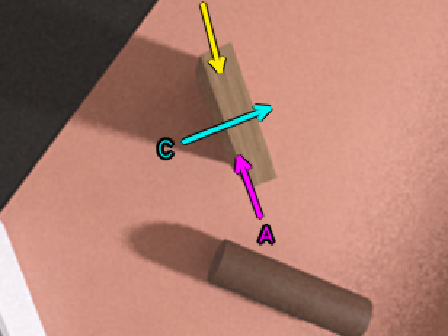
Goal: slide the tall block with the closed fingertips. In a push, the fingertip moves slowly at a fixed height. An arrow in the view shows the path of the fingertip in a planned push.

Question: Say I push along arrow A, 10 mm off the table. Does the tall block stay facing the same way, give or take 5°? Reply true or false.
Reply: true
